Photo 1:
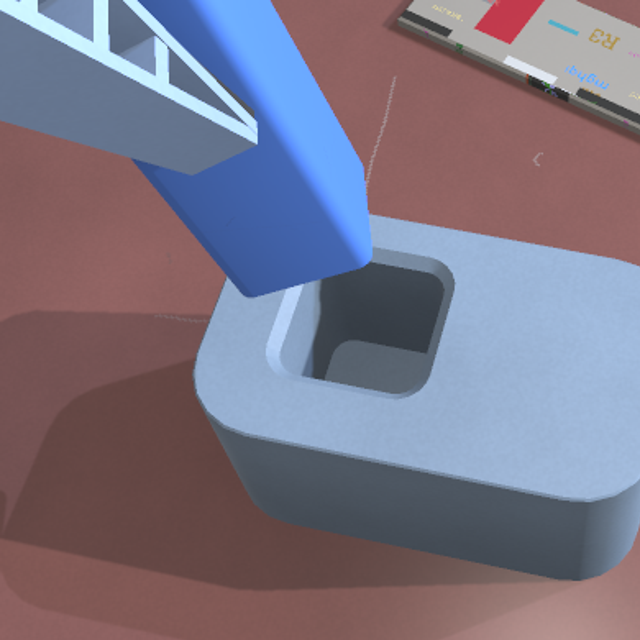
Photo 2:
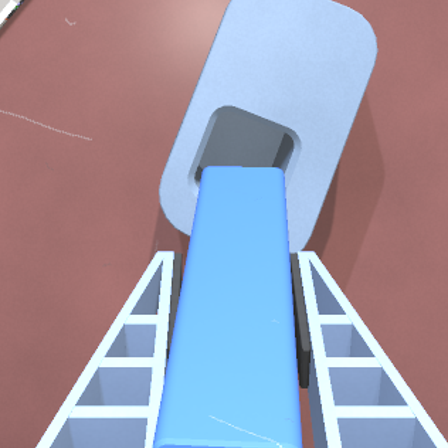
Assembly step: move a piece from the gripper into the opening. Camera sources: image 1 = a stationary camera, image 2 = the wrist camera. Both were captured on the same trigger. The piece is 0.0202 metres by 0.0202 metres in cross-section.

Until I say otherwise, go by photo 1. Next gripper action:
Swing the piece's back end 13° right and 5° closer to the camera, pivoting on its tip. Turn it 21° clockwise, as seen from its back end. Move the piece 5 mm right and 2 mm closer to the camera. Then slide it straight in.
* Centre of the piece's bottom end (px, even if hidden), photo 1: (303, 229)
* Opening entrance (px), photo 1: (361, 316)
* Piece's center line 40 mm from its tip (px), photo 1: (170, 33)
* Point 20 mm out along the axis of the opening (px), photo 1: (345, 248)
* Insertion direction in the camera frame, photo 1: [0.00, 0.45, 0.89]
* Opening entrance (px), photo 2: (244, 163)
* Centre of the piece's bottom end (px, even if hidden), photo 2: (243, 204)
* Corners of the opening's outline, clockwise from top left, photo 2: (220, 108), (298, 138), (268, 218), (190, 187)
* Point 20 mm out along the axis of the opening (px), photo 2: (247, 178)
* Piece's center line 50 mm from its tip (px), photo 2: (236, 336)
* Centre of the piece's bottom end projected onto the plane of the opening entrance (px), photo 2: (239, 183)
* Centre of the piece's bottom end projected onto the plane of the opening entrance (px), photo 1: (327, 314)
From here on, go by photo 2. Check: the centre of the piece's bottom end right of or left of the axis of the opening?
Left
